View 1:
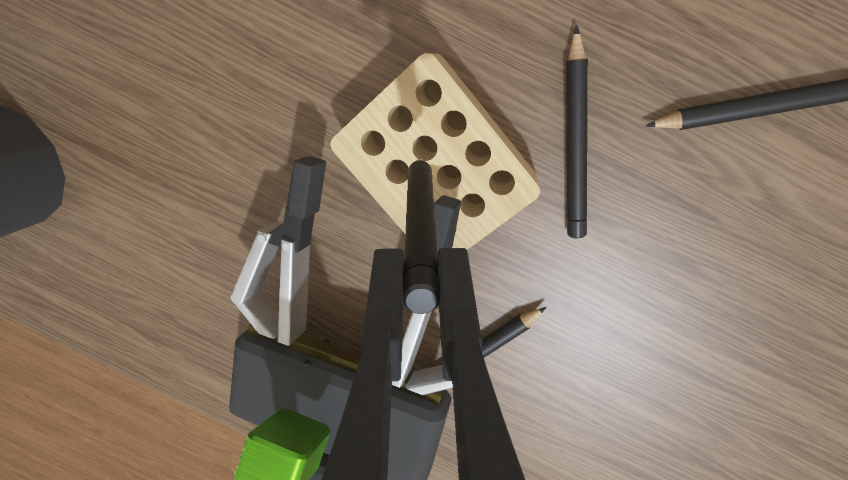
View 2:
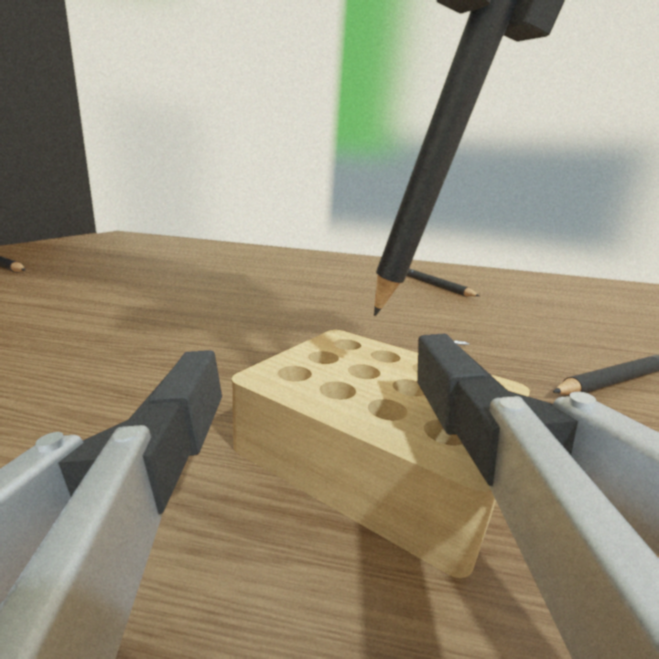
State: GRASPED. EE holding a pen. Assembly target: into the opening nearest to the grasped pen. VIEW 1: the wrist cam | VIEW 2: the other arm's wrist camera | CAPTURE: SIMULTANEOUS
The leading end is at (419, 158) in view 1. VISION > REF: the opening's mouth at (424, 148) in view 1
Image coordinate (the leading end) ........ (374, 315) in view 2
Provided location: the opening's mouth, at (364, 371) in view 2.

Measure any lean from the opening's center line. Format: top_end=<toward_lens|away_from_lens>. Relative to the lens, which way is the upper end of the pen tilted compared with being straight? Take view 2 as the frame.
top_end=toward_lens
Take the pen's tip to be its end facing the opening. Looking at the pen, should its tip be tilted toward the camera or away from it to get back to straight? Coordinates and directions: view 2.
toward
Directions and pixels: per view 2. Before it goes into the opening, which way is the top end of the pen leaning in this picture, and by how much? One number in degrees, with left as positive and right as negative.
-13°
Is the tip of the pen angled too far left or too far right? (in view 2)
Too far left
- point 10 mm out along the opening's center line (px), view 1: (421, 151)
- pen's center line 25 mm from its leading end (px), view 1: (420, 180)
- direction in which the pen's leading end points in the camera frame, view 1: [-0.01, -0.50, 0.86]
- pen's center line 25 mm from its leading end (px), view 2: (399, 251)
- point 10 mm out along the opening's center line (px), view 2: (366, 347)
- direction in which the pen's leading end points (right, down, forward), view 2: [-0.28, 0.85, 0.45]
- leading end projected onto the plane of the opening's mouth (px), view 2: (368, 372)
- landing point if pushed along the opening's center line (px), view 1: (427, 149)
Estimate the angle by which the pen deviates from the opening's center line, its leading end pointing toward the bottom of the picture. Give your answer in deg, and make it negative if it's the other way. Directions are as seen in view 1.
-10
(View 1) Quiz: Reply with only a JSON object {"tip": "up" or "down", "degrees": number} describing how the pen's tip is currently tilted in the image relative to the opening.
{"tip": "up", "degrees": 10}
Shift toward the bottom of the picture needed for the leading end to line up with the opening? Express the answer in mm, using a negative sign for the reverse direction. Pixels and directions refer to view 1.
-1
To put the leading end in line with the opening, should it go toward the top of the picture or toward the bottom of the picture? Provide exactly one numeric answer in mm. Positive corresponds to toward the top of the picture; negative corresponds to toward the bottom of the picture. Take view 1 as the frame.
1
